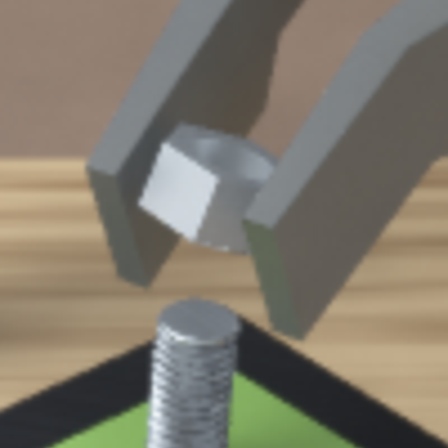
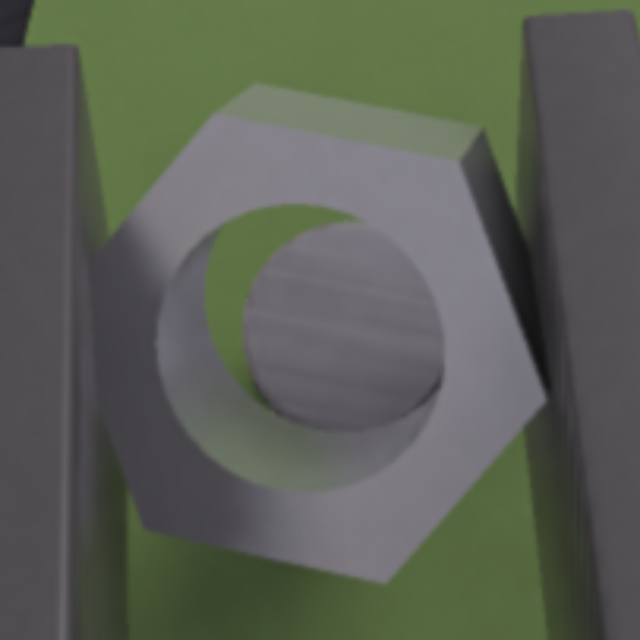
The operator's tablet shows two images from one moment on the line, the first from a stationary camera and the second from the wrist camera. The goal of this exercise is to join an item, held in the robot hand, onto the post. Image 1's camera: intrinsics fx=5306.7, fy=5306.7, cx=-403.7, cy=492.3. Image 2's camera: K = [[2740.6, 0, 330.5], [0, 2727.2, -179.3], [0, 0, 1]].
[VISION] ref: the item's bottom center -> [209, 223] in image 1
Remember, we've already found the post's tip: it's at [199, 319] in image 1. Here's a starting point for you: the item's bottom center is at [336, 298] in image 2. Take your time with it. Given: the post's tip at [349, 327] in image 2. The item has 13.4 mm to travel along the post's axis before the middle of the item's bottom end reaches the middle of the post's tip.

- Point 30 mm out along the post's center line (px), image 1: [219, 102]
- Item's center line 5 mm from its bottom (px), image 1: [224, 185]
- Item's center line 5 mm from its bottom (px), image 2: [315, 327]
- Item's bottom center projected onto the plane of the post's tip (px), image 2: [349, 332]
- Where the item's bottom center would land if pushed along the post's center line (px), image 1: [200, 318]
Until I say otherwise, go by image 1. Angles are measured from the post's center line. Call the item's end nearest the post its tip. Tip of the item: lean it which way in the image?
Right
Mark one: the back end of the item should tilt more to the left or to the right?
left
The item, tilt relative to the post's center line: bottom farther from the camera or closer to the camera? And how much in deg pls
12° closer
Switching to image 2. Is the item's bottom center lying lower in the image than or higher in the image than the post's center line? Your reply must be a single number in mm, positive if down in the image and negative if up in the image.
0.2
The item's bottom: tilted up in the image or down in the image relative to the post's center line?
Up
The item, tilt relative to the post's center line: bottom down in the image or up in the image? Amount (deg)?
19° up
